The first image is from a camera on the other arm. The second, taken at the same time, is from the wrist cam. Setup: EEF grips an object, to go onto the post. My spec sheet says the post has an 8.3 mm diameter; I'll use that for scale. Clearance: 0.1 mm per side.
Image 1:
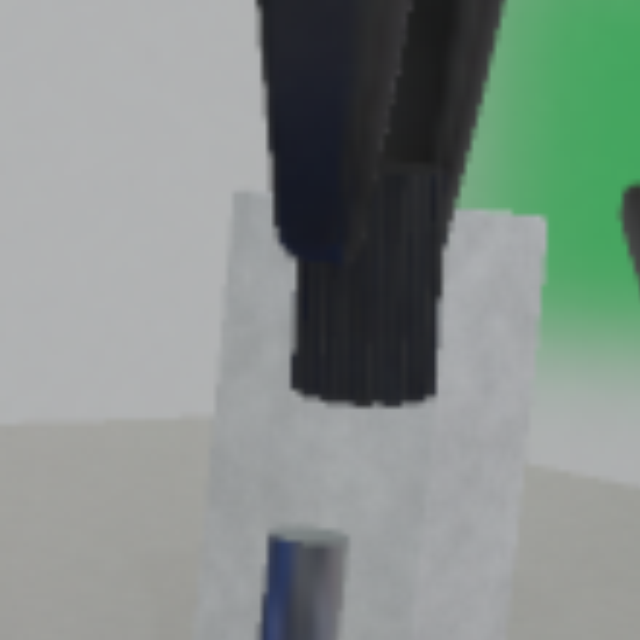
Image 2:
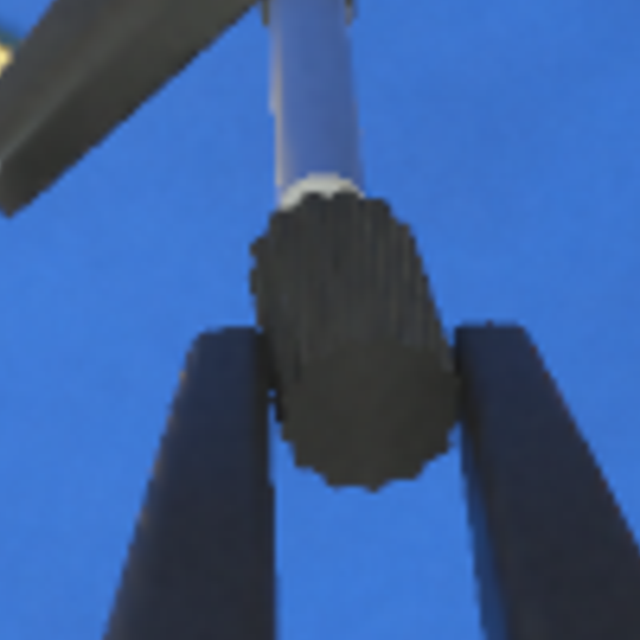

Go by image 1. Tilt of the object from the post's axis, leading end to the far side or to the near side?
far side
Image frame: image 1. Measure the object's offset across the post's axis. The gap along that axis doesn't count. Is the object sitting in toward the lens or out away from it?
in
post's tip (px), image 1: (309,534)
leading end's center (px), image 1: (362,391)
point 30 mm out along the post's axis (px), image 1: (336,246)
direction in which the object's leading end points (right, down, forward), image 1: [-0.04, 1.00, 0.03]
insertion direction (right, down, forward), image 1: [-0.09, 1.00, -0.05]
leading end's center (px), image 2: (332,262)
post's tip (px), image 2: (323,214)
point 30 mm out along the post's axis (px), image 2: (337,402)
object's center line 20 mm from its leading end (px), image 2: (366,394)
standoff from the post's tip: 16 mm
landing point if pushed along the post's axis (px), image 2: (325,171)
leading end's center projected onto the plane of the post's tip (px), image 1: (348,542)
